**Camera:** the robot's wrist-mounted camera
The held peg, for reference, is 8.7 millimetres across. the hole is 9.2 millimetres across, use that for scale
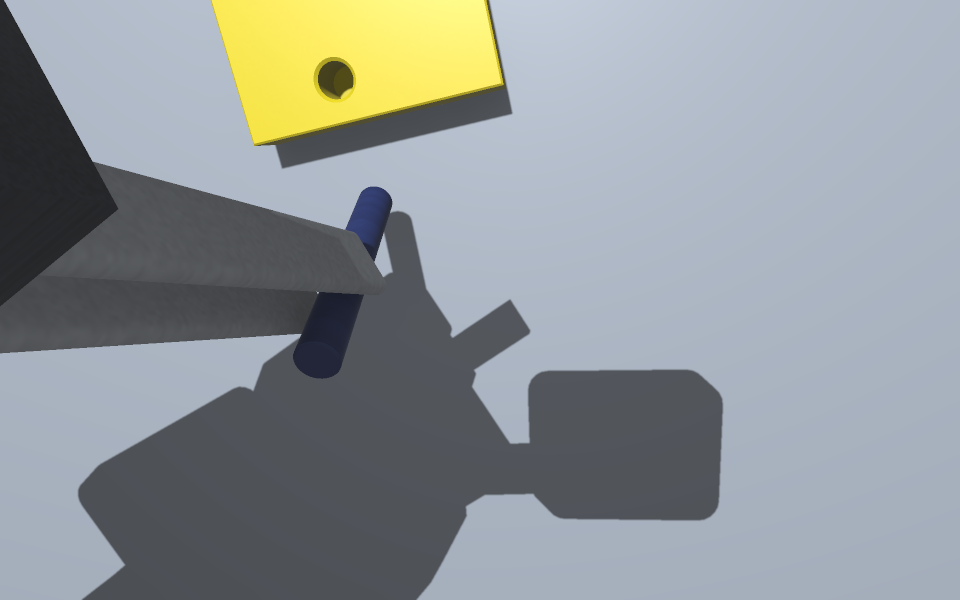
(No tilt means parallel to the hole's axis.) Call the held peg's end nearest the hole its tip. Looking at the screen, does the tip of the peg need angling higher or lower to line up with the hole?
Lower
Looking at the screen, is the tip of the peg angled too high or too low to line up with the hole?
Too high
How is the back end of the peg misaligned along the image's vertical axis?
Tilted down
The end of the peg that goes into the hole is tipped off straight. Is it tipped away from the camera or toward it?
away
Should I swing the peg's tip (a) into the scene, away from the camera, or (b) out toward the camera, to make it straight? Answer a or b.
b
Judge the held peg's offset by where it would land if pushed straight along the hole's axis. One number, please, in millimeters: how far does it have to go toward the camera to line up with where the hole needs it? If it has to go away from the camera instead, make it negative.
-8.0 mm
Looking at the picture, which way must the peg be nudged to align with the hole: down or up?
Up
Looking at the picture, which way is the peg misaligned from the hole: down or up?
Down
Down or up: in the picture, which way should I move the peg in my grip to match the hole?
up
